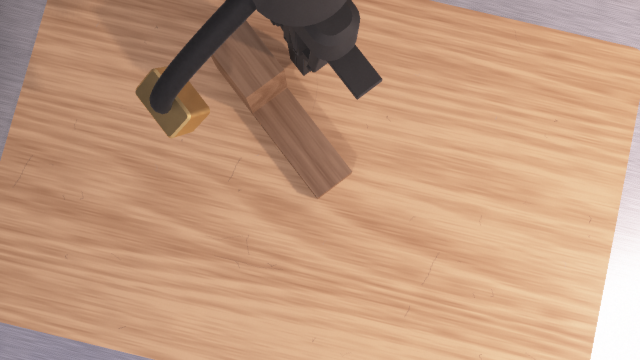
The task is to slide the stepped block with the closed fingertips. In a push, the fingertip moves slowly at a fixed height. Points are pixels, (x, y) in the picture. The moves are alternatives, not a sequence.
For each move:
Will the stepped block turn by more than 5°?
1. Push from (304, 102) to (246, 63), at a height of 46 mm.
Yes.
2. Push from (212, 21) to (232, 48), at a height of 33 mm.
No.
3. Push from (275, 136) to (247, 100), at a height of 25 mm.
Yes.
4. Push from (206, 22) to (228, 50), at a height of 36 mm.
No.
